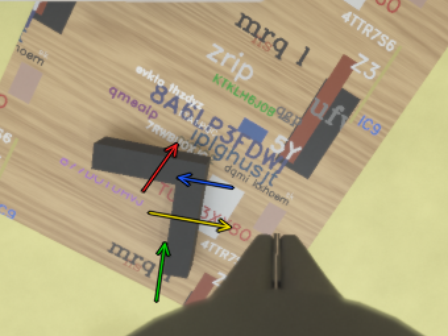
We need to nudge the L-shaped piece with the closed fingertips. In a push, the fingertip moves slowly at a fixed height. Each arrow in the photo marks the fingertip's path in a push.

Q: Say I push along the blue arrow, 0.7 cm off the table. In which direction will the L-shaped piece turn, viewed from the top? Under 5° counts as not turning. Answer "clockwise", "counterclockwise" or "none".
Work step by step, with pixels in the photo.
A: The push goes from (232, 187) to (179, 177).
In the photo, it goes mostly left.
The center of mass is at (168, 194).
The push's line passes above the center of mass.
Pushing left, above the center of mass, turns it counterclockwise.
Answer: counterclockwise
